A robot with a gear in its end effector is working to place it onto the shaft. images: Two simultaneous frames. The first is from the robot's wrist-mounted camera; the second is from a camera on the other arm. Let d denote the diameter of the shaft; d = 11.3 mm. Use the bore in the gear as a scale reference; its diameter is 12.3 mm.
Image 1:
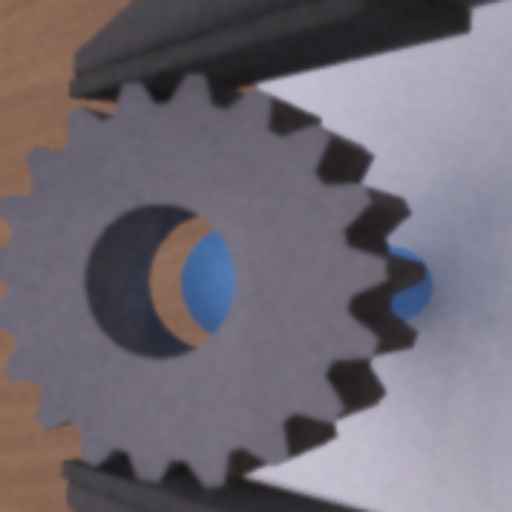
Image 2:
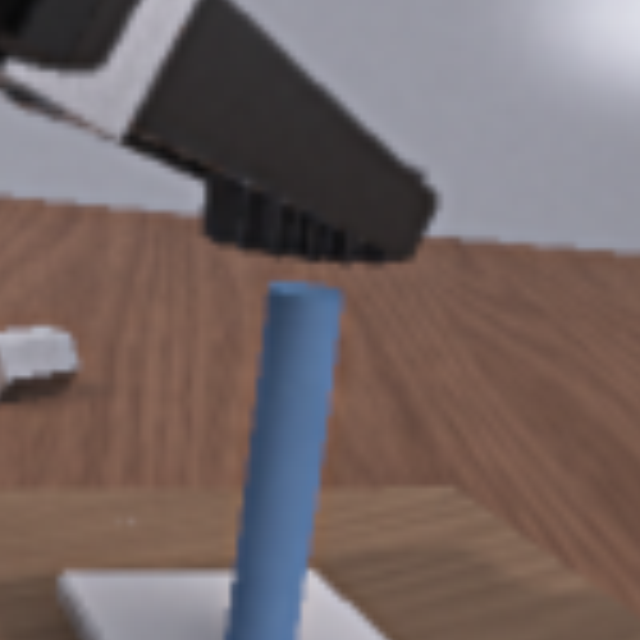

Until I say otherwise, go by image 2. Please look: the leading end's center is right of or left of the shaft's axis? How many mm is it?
left, 0.3 mm
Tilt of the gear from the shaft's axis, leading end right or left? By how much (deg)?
0°
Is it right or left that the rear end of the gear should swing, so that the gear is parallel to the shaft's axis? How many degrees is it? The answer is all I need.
0°
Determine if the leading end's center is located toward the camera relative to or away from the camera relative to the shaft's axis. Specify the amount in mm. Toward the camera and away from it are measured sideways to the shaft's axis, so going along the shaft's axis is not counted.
toward, 0.3 mm
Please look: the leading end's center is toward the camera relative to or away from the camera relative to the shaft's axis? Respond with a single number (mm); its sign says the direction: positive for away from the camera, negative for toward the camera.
-0.3
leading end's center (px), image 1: [215, 282]
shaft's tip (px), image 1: [238, 283]
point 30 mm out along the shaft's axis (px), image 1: [85, 281]
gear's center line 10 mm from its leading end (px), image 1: [168, 281]
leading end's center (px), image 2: [308, 244]
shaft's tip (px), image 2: [305, 289]
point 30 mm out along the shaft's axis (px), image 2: [327, 89]
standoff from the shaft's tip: 6.9 mm
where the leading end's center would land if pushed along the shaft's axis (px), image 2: [303, 289]
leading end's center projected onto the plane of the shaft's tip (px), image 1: [243, 282]
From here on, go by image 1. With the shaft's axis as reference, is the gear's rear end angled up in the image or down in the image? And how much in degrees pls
0°
